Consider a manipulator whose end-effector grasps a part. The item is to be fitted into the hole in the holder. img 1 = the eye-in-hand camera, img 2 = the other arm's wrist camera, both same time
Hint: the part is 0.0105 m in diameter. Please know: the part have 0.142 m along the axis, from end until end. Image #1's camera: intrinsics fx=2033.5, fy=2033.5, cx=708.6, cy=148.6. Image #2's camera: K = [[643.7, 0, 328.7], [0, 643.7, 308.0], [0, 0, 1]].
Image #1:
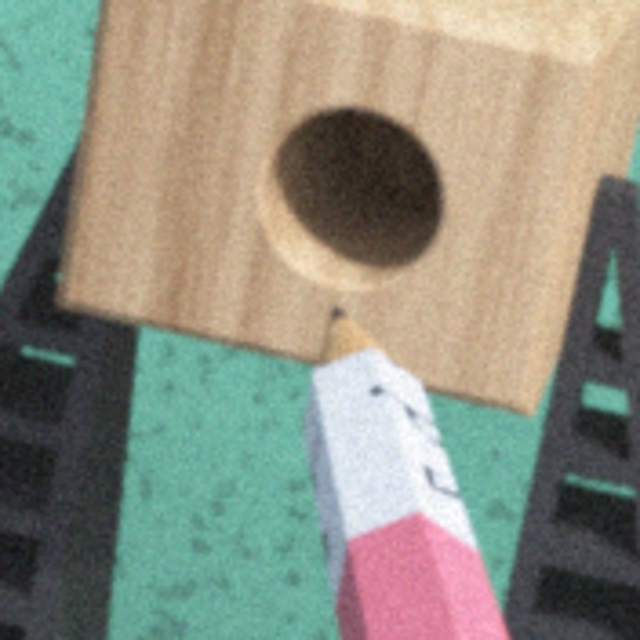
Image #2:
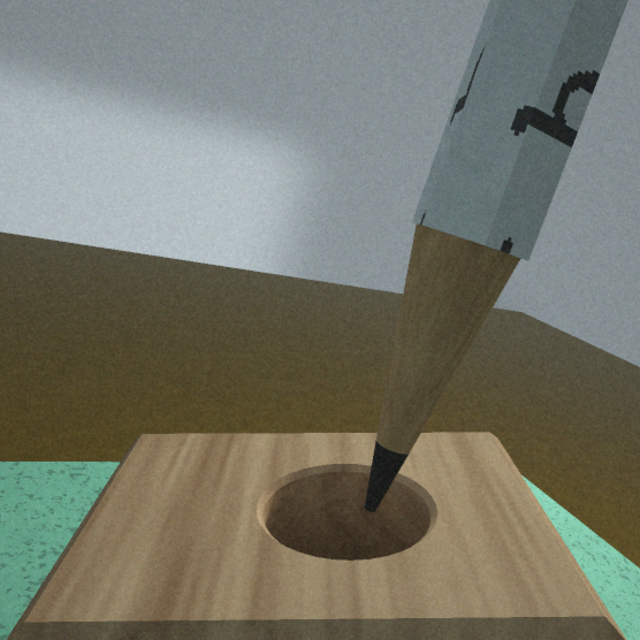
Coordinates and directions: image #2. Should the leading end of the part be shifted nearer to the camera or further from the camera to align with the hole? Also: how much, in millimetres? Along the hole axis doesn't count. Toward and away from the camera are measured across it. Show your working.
Image #2: leading end at (369, 509), hole at (346, 505)
Image #1: leading end at (336, 312), hole at (351, 199)
Let g be the gap along the axis, d the offset away from image #2's camera, and s the offset to the right in image #2
s ≈ 2.3 mm
In image #2 it looks -0.3 mm out along the axis: 0.86 g + 0.5 d - 0.01 s = -0.3
In image #1 it looks 9.2 mm out along the axis: 0.36 g - 0.84 d - 0.4 s = 9.2
Solving: g = 5.3 mm, d = -9.8 mm
So: further, 9.8 mm
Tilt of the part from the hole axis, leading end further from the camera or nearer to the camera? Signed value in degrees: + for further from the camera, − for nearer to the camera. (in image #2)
-5
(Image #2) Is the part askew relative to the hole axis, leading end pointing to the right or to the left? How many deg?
left, 18 degrees
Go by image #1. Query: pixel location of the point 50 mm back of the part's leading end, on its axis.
(392, 527)
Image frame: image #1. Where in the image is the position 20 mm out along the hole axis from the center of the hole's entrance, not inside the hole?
(298, 259)
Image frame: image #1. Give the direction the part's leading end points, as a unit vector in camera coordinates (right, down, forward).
[-0.25, -0.24, 0.94]
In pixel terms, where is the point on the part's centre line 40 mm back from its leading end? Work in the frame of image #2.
(531, 65)
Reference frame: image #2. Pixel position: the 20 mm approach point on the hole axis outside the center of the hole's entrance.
(348, 323)
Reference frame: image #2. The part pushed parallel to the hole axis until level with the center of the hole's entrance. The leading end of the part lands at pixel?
(368, 562)
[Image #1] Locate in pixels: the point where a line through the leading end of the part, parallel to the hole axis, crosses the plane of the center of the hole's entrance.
(350, 295)
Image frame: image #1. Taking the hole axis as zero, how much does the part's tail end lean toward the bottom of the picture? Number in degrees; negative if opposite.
0
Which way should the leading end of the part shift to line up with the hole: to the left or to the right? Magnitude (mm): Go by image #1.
right, 0.6 mm
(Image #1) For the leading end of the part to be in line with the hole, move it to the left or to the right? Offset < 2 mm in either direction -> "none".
none
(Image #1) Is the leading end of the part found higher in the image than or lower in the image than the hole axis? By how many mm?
lower, 10.0 mm
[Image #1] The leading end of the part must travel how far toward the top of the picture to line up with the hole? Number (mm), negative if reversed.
10.0
